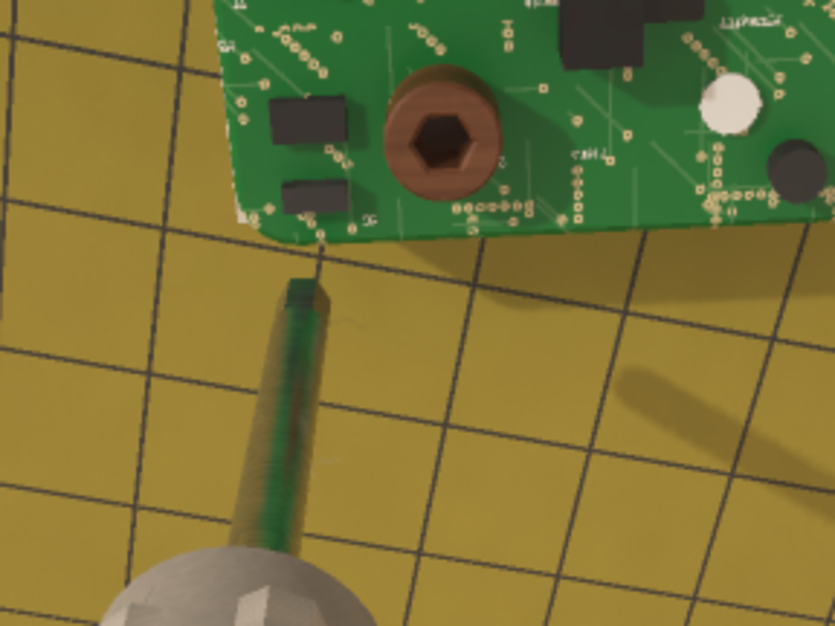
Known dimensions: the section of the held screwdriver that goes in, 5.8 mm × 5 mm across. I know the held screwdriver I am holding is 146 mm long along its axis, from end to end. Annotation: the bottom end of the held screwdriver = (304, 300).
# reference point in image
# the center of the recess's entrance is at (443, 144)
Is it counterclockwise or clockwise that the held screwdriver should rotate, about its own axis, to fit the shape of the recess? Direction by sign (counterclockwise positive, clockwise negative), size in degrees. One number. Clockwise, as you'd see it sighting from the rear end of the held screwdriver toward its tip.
2.6
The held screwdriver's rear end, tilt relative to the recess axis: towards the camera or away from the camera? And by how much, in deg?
Towards, 1.3 degrees
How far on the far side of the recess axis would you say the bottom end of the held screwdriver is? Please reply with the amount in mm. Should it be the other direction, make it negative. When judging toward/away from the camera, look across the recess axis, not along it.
18.0
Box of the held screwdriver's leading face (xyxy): [279, 277, 330, 322]
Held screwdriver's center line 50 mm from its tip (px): (271, 500)
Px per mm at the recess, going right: 9.6
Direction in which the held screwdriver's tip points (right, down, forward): [-0.02, -0.52, 0.86]
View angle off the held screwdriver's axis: 19.5 degrees
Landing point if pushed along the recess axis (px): (306, 293)
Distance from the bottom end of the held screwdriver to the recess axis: 22.1 mm
